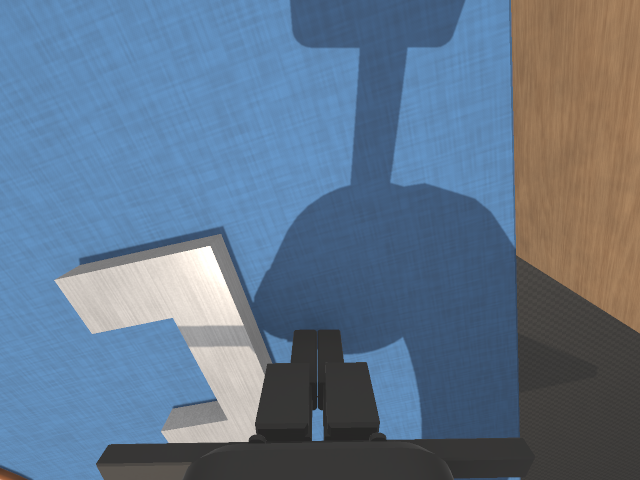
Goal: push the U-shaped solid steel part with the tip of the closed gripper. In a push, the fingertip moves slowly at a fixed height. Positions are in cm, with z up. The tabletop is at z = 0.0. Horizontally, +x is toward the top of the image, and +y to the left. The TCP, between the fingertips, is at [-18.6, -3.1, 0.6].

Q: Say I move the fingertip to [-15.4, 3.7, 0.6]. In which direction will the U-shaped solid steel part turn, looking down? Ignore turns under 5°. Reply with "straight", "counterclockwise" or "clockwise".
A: counterclockwise
